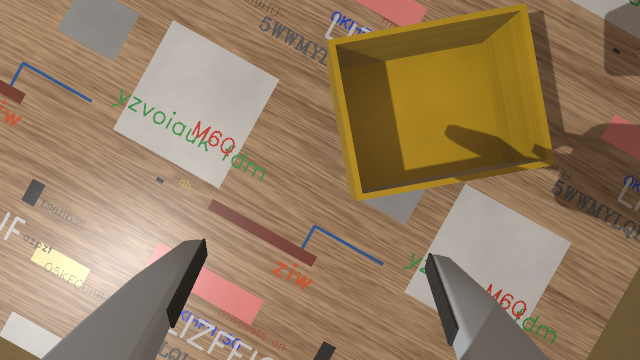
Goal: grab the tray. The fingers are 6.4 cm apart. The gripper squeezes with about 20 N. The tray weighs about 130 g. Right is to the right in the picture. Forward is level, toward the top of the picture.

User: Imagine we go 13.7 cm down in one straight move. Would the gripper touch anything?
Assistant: No.
